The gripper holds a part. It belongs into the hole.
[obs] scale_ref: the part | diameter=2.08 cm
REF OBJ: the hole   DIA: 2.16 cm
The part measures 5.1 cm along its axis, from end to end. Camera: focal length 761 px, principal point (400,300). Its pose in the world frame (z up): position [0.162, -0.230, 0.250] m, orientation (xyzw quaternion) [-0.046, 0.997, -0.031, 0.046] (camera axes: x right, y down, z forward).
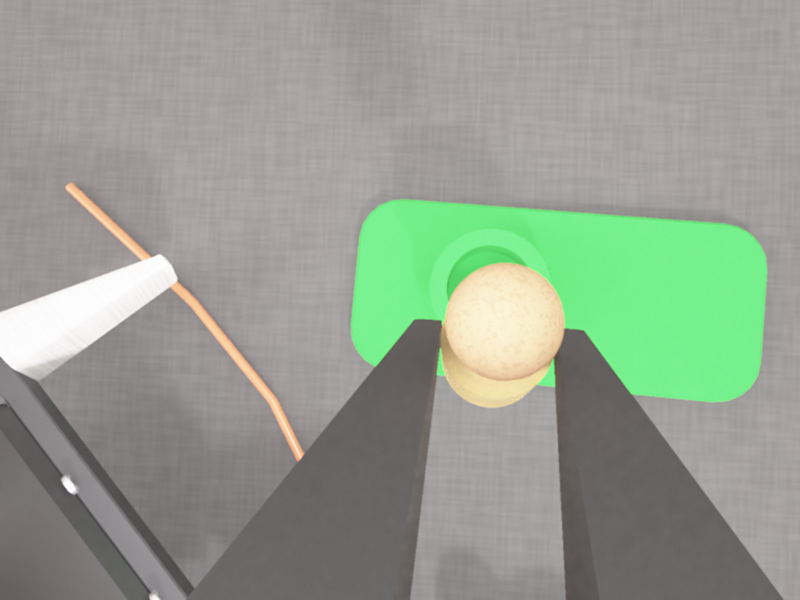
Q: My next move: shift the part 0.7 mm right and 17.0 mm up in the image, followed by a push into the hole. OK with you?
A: Not yet. Swing the part's back end 8° down in the image, pivoting on its bottom. Then make that move, and push it straight in.

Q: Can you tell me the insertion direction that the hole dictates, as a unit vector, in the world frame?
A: [0.00, 0.00, -1.00]

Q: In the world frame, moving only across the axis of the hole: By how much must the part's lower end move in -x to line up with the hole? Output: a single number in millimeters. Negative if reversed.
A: -0.9

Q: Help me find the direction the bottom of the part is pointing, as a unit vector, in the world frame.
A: [0.01, 0.15, -0.99]

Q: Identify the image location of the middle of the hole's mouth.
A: (490,288)

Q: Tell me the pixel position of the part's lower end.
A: (491,358)

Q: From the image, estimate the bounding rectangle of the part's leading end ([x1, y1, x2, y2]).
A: [444, 312, 538, 405]

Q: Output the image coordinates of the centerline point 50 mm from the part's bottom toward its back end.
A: (508,311)

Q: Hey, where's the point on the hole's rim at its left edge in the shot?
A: (446,288)

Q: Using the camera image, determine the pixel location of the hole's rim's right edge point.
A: (534,288)

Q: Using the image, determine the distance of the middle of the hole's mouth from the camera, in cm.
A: 19.0 cm

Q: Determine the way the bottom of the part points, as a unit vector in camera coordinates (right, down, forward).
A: [0.07, 0.21, 0.97]

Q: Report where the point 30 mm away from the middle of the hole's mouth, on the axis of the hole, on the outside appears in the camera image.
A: (494,276)

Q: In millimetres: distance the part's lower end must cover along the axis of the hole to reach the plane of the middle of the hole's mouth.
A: Hard to tell from nearly end-on: about 24 to 44 mm. A side view would settle it.

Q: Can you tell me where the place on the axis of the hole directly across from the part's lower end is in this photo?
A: (493,277)

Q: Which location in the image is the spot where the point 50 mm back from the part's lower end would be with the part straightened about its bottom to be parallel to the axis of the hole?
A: (501,361)

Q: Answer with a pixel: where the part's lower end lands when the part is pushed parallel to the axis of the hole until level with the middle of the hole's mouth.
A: (487,356)
